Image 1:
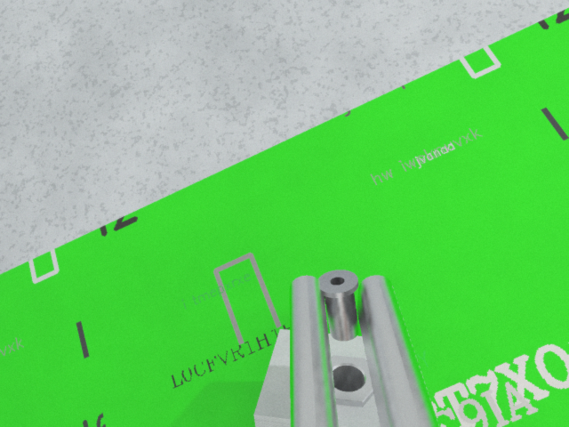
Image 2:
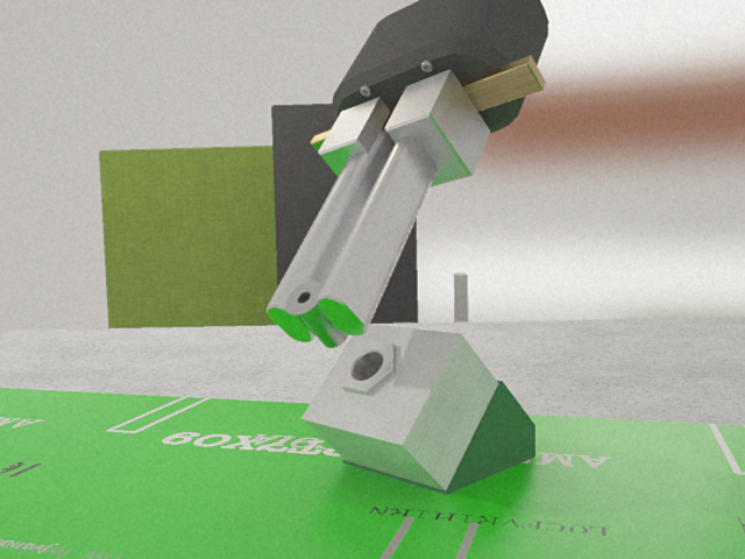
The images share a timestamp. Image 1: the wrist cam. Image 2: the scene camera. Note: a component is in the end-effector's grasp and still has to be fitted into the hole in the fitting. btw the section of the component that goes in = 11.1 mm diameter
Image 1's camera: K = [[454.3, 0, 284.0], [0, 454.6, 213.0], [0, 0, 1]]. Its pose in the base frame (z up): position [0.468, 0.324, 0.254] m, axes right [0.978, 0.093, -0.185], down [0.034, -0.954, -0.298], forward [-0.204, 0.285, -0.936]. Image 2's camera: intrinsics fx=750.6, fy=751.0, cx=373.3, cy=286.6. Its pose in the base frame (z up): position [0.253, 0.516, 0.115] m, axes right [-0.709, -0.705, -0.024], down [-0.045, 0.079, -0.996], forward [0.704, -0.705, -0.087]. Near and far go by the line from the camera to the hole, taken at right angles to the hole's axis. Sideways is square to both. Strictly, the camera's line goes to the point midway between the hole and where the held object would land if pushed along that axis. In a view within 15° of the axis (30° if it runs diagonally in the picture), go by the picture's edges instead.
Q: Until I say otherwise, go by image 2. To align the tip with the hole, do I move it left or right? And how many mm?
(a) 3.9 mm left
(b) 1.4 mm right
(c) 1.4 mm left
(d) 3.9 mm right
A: b
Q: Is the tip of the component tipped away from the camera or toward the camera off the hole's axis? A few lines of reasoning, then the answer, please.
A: If it were straight, the component would be seen about 55° from end-on
It's seen about 49° from end-on
Its tail end leans 55 - 49 = 6° toward the camera, so its tip points away from the camera
=> away
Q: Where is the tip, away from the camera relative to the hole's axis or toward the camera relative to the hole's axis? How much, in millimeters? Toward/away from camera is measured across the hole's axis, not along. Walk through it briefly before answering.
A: Image 2: tip at (335, 335), hole at (367, 364)
Image 1: tip at (344, 331), hole at (347, 376)
Let g be the gap along the axis, d the offset away from image 2's camera, and s the offset to the right in image 2
s ≈ -1.4 mm
In image 2 it looks 15.6 mm out along the axis: 0.78 g + 0.62 d = 15.6
In image 1 it looks 16.4 mm out along the axis: 0.69 g - 0.37 d - 0.63 s = 16.4
Solving: g = 21.5 mm, d = -1.9 mm
=> toward, 1.9 mm
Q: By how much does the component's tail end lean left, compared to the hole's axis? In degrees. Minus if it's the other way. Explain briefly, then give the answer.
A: Tip at (335, 335)
20 mm back along its center line: (308, 303)
If it were straight, that would be at (304, 301)
The difference has a component of 2.1 px right
At about 2.85 px/mm, that's 2.1 / 2.85 = 0.7 mm
Its tail end leans asin(0.7 / 20) = 2° that way, so its tip points left
=> -2
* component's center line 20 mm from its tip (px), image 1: (338, 288)
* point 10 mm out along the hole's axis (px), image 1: (347, 358)
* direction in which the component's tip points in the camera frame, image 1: [0.17, 0.90, 0.41]
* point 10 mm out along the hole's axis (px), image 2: (353, 349)
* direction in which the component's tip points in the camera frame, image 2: [0.45, 0.62, 0.65]
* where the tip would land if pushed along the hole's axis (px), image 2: (366, 369)
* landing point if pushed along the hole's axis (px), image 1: (344, 372)
